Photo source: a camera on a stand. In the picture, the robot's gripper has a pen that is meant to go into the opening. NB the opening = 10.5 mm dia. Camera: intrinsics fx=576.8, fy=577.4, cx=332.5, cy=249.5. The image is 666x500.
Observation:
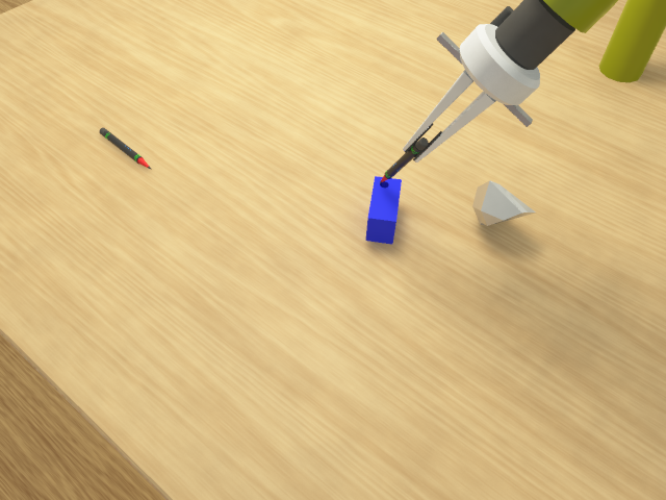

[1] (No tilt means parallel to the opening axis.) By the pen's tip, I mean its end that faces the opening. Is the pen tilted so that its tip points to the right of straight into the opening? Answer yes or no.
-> no
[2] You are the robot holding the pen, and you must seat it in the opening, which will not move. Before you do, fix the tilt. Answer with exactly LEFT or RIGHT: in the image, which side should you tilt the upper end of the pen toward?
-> LEFT
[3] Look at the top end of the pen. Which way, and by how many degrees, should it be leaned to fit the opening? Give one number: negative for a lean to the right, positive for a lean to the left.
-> +21°
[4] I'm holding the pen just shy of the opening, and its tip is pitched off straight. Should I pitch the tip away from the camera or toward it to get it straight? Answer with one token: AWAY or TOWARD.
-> TOWARD
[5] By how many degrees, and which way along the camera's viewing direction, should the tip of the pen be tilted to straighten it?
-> 19° toward the camera
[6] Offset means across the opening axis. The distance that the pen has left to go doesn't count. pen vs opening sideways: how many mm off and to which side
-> 5.3 mm, left
